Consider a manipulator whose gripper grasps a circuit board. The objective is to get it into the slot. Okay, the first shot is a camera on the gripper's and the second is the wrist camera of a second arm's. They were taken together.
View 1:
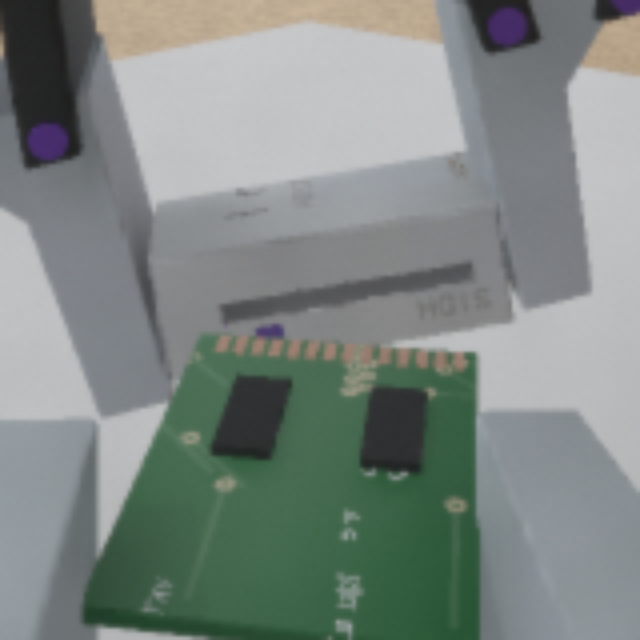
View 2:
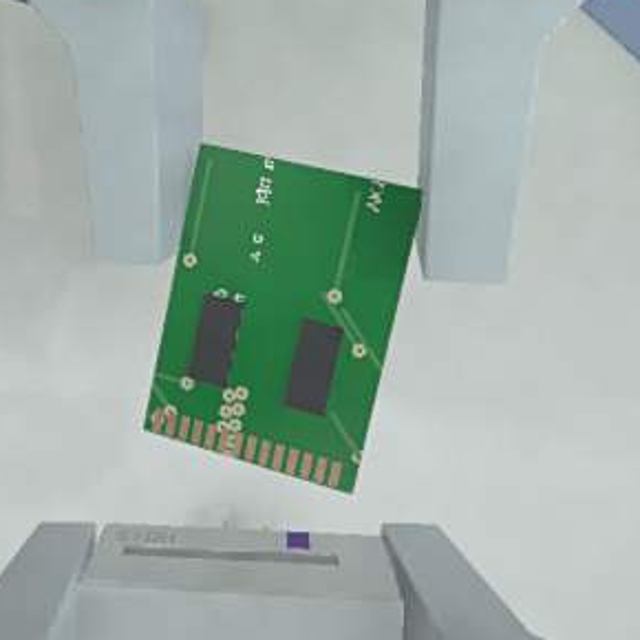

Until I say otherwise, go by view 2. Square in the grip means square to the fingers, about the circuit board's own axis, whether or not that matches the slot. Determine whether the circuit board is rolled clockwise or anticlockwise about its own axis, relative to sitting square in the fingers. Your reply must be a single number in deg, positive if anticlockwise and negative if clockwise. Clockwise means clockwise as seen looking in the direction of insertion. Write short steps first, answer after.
Across its leading end, its midline runs from [144, 428] to [352, 493]
Square in the fingers, that would run from [144, 428] to [352, 493]
So it's rolled about 0°
Answer: 0
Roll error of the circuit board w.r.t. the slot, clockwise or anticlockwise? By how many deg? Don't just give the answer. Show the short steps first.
Across its leading end, its midline runs from [144, 428] to [352, 493]
Matched to the slot, that would run from [140, 434] to [352, 485]
So it's rolled about 8° clockwise
Answer: clockwise, 8°
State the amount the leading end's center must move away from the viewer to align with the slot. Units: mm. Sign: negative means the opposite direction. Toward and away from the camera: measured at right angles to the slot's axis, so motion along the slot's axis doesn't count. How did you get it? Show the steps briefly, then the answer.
View 2: leading end at [245, 459], slot at [227, 554]
View 1: leading end at [337, 348], slot at [348, 293]
Let g be the gap along the axis, d the offset away from view 2's camera, and s the offset to the right in view 2
s ≈ 2.4 mm
In view 2 it looks 11.9 mm out along the axis: 0.87 g + 0.5 d - 0.01 s = 11.9
In view 1 it looks 5.3 mm out along the axis: 0.47 g + 0.88 d + 0.01 s = 5.3
Solving: g = 14.8 mm, d = -1.9 mm
Answer: 1.9
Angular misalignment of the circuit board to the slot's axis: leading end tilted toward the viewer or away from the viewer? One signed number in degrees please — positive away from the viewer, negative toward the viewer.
4
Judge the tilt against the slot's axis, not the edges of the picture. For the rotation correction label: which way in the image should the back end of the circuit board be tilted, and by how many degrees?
Left, 11°
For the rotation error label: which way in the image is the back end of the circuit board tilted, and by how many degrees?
Right, 11°
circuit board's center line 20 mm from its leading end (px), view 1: [313, 456]
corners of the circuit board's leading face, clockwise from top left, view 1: [201, 331], [477, 352], [477, 366], [201, 345]
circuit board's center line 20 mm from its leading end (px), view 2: [274, 326]
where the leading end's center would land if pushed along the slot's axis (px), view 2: [244, 562]
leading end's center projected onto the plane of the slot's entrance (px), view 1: [325, 283]
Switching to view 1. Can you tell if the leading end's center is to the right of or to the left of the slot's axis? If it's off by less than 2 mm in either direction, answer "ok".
left
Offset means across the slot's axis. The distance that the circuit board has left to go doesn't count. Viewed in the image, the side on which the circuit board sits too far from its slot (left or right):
Left
